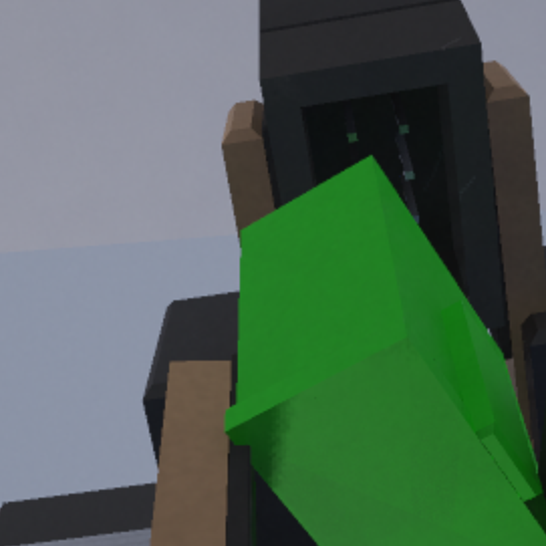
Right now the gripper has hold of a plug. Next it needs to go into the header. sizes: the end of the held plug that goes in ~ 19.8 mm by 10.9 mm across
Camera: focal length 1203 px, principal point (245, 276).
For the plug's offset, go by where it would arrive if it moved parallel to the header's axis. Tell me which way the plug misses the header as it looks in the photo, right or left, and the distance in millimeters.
Left, 2.2 millimeters

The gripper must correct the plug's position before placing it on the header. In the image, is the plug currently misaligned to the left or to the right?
To the left

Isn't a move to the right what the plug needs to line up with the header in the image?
Yes

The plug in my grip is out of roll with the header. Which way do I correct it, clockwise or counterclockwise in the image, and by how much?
Clockwise, by 23°.

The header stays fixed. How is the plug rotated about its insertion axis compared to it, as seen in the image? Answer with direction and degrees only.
counterclockwise 23 degrees

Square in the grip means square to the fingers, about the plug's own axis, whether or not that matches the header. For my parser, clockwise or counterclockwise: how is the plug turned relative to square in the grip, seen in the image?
counterclockwise
